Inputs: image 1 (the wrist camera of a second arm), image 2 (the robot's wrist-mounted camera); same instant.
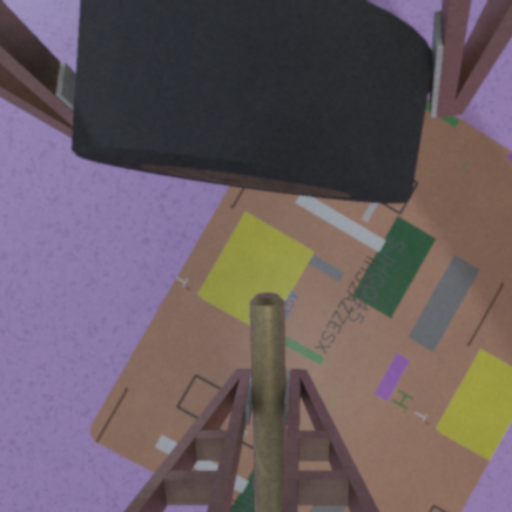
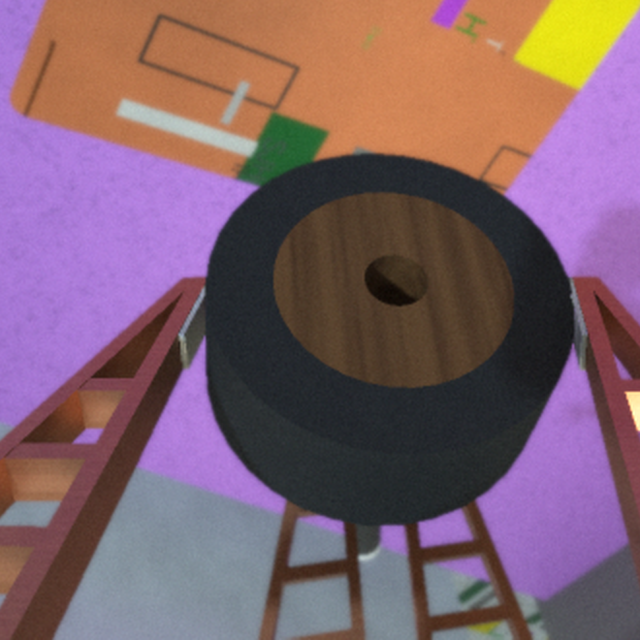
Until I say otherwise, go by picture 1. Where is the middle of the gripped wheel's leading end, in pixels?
(247, 182)
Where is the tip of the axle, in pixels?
(267, 294)
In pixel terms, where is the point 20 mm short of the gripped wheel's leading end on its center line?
(262, 54)
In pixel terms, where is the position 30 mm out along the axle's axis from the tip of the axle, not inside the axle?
(264, 158)
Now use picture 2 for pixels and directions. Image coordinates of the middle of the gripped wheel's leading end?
(376, 361)
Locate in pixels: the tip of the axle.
(363, 299)
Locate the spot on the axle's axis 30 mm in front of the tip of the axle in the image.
(363, 208)
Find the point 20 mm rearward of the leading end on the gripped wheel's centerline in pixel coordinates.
(395, 283)
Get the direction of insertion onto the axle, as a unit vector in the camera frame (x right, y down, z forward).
[-0.06, 0.67, 0.74]
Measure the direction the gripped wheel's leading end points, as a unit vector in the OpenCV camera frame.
[-0.18, 0.73, 0.66]
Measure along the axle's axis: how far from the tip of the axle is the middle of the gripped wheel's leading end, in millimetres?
25.3 mm
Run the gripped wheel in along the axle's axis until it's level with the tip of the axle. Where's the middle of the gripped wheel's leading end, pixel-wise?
(375, 428)
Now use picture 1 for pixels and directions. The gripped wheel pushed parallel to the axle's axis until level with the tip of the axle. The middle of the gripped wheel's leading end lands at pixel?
(251, 330)
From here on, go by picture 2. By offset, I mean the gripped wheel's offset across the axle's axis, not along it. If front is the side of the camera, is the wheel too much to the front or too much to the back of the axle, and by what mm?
Too much to the front, 27.1 mm.
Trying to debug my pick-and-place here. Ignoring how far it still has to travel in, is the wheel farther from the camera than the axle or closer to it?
Closer
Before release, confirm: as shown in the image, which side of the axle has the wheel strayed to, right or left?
Right
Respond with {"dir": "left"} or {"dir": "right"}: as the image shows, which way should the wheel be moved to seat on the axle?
{"dir": "left"}
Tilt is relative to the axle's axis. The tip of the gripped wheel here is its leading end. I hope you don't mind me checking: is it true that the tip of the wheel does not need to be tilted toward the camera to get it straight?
Yes
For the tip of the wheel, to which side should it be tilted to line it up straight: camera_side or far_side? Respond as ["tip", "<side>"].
["tip", "far_side"]
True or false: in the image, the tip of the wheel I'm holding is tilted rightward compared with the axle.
False
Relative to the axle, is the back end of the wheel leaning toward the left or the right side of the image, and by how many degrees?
Toward the right side, 7 degrees
